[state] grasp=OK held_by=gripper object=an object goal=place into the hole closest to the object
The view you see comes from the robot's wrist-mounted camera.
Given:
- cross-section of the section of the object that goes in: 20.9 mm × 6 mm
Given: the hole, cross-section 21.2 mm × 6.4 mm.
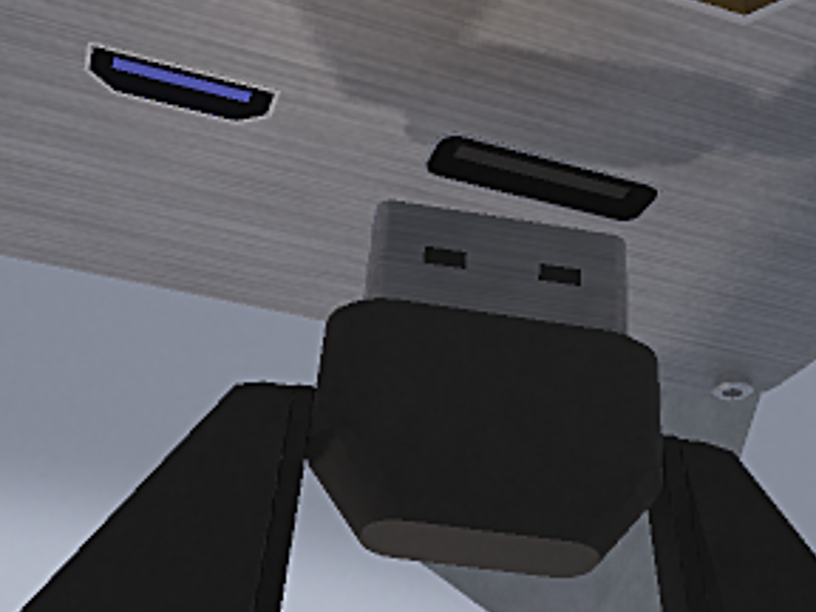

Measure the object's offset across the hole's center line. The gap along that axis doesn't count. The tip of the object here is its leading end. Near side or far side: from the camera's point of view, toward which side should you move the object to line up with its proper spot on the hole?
Far side
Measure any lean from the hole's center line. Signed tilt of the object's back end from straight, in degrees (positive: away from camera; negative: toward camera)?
-7°
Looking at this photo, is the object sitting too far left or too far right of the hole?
It's sitting too far left.
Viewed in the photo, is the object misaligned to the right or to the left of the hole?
Left
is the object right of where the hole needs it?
no
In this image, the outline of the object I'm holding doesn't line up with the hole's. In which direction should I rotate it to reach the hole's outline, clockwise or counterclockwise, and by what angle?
Clockwise, 11°.
